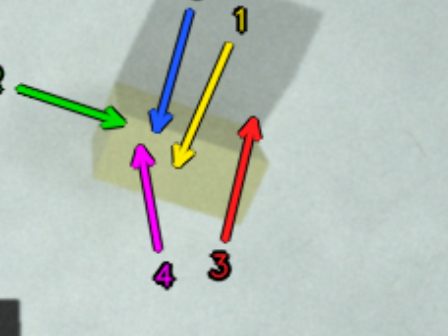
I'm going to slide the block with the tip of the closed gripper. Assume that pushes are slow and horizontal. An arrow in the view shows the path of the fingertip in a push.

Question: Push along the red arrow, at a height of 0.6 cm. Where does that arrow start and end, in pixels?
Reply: From (225, 239) to (253, 120)

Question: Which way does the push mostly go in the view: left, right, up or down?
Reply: up

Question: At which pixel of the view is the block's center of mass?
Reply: (175, 151)

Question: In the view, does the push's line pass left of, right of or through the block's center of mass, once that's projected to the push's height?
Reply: Right of it

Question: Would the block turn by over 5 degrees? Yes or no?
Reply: Yes
